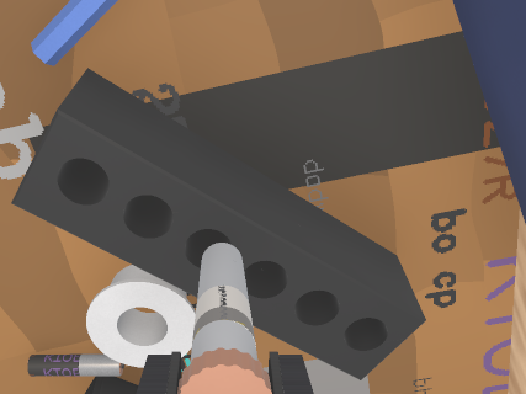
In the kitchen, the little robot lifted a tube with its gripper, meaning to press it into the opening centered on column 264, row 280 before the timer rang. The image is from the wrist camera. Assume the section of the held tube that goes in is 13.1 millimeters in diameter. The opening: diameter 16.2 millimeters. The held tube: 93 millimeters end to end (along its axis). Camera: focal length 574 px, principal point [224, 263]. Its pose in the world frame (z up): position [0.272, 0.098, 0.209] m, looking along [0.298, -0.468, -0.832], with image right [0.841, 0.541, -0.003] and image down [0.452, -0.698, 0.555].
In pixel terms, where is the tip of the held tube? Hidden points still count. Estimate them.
[221, 261]
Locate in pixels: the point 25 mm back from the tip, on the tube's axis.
[222, 285]
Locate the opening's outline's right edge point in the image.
[287, 279]
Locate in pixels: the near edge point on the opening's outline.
[264, 260]
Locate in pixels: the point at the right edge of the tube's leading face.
[240, 260]
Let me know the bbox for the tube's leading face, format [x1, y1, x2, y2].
[203, 243, 240, 279]
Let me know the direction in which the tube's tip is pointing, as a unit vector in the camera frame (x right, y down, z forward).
[-0.01, -0.26, 0.96]
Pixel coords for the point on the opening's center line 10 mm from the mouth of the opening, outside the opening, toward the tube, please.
[266, 297]
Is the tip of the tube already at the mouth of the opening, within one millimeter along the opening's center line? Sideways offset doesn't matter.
No
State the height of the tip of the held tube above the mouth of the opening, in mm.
10
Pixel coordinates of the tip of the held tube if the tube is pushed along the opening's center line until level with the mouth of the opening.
[222, 245]
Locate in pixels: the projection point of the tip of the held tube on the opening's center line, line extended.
[266, 297]
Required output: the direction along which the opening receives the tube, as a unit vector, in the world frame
[0.00, 0.00, -1.00]
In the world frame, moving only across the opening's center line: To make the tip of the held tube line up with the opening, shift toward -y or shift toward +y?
-y
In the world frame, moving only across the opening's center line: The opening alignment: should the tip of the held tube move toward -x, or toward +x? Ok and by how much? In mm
20 mm +x
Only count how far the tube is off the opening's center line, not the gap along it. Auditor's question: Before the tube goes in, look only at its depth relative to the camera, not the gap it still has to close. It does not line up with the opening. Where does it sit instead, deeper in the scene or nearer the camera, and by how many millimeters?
Nearer the camera, 15 mm
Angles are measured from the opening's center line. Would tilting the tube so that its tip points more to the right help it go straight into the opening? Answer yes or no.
yes
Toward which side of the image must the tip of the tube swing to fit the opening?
Right
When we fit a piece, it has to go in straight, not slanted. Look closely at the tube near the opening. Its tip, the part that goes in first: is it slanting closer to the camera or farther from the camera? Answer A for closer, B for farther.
B
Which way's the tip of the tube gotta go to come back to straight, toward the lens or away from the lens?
Toward
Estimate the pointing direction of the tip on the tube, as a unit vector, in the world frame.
[0.16, -0.27, -0.95]
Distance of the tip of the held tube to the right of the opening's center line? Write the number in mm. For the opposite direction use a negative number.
-14
